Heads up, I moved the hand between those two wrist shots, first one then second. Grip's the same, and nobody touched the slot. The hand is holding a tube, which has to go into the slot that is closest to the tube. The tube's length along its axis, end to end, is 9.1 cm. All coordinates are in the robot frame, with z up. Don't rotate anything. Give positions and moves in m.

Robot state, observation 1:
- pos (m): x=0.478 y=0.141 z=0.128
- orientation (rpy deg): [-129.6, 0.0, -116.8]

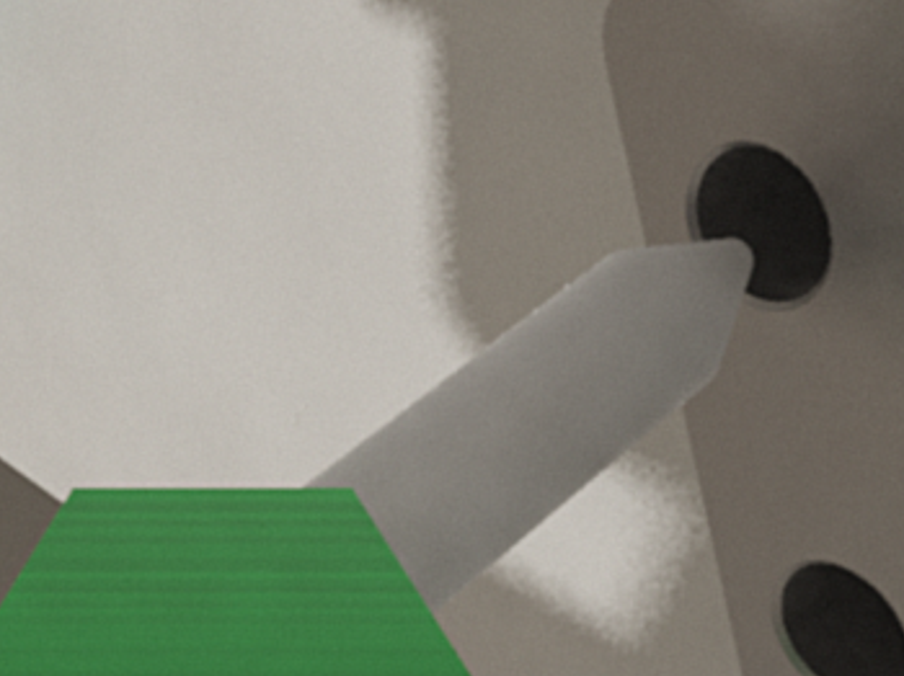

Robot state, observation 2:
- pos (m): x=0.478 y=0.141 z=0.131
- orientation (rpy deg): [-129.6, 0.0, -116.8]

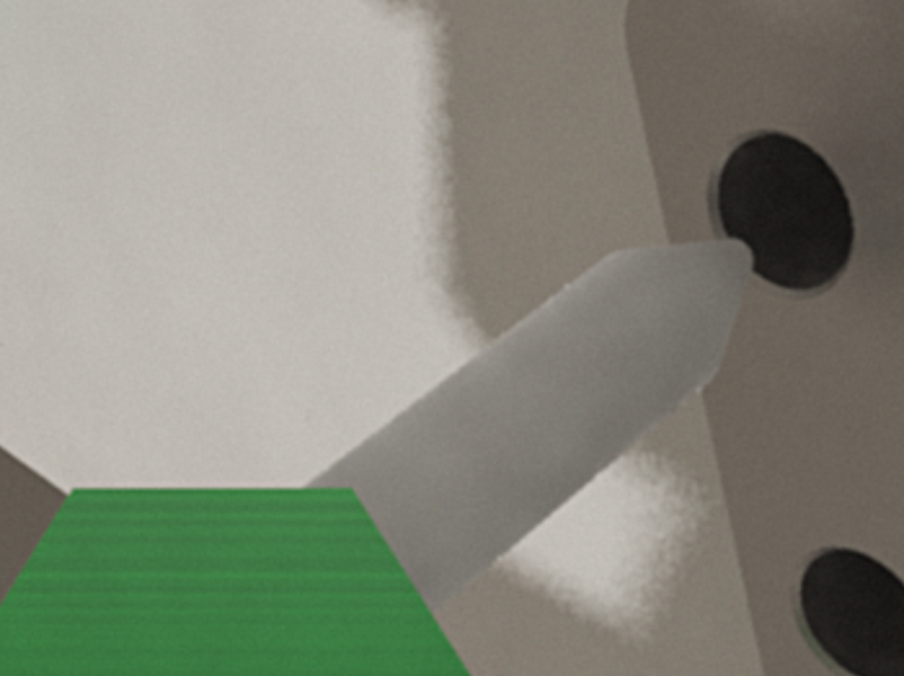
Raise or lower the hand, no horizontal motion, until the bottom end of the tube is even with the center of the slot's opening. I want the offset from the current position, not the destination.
x=0.000 y=0.000 z=-0.005
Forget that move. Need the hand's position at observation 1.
x=0.478 y=0.141 z=0.128
